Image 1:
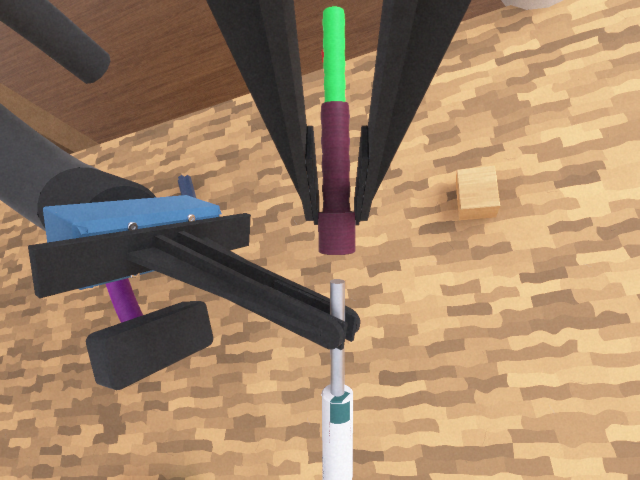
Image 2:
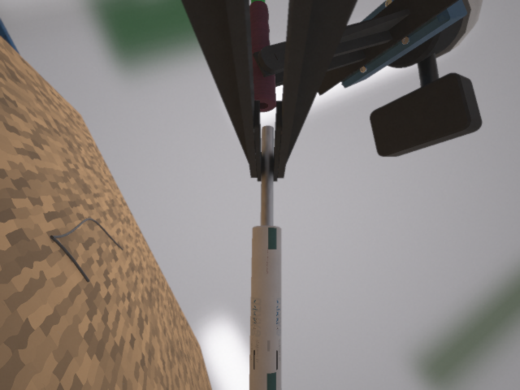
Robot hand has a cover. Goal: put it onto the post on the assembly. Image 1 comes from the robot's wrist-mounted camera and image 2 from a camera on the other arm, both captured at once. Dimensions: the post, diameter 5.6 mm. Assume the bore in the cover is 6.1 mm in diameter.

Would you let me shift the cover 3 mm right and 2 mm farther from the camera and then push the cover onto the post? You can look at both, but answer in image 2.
No. Swing the cover's back end 3° right and 3° farther from the camera, pivoting on its leading end. Then make that move, and push it straight on.
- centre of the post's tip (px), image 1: [337, 281]
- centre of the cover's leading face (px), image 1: [337, 251]
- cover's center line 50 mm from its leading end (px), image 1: [335, 112]
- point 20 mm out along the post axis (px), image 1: [337, 228]
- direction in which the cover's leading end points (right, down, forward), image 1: [0.02, 0.99, 0.16]
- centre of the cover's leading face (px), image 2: [261, 105]
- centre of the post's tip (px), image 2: [267, 128]
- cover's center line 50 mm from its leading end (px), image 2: [258, 13]
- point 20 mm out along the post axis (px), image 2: [268, 90]
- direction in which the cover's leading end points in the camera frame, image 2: [0.03, 0.98, -0.17]
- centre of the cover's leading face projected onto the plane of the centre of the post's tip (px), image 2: [261, 126]
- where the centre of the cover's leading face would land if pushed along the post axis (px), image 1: [337, 278]
